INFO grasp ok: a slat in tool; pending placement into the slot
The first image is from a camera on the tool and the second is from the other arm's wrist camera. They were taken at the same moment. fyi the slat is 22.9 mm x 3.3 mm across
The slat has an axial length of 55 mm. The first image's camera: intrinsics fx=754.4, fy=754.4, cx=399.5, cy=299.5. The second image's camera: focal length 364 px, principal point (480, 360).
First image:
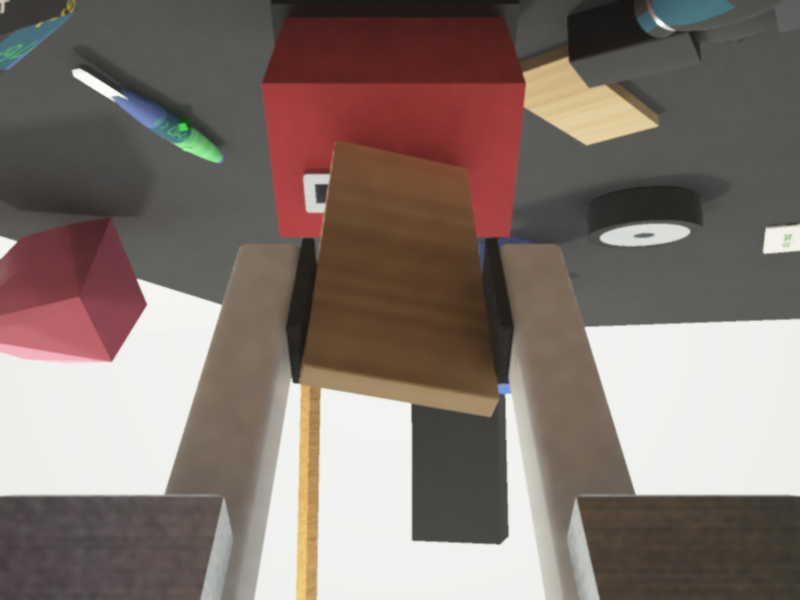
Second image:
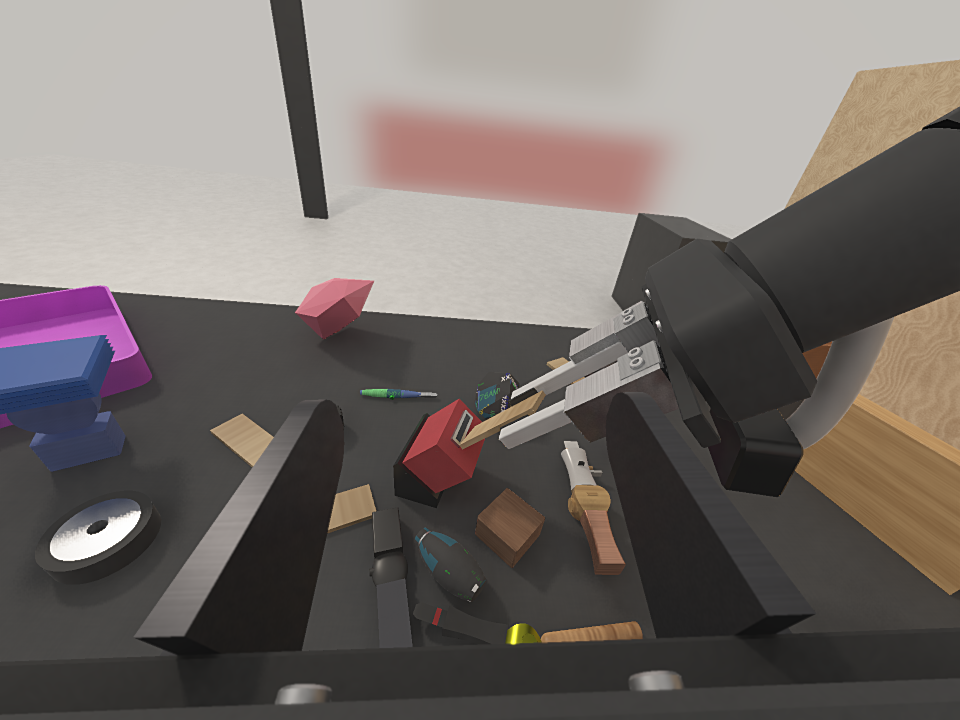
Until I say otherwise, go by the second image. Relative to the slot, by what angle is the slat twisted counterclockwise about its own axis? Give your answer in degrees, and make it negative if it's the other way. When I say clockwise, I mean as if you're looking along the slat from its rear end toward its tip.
-14
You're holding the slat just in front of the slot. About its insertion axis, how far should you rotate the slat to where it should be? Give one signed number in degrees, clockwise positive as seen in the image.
-14°
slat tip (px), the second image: (468, 437)
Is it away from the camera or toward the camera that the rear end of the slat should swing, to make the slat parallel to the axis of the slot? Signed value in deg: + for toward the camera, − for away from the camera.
0
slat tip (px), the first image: (399, 162)
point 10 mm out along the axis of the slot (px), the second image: (474, 421)
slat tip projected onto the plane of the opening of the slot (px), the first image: (399, 162)
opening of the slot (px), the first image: (382, 193)
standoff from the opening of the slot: 0 mm
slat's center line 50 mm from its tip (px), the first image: (399, 364)
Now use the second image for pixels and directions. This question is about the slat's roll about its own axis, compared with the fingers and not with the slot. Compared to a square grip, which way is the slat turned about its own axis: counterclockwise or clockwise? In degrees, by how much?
clockwise, 14°
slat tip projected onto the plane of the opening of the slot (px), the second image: (468, 437)
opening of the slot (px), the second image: (463, 427)
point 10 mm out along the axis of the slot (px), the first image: (380, 224)
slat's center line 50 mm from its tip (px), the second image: (532, 404)
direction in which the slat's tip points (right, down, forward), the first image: [0.00, -0.62, 0.78]
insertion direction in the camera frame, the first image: [0.00, -0.62, 0.78]
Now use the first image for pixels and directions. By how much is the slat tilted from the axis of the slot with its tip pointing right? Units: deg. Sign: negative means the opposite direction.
0
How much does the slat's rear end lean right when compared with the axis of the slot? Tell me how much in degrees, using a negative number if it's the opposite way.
0
